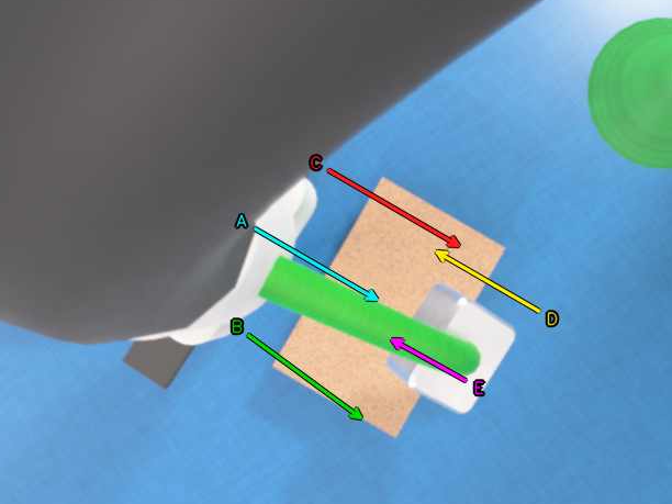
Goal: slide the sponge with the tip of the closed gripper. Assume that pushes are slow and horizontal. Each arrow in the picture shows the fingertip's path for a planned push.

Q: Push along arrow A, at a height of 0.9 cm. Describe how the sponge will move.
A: It slides along with almost no turn.
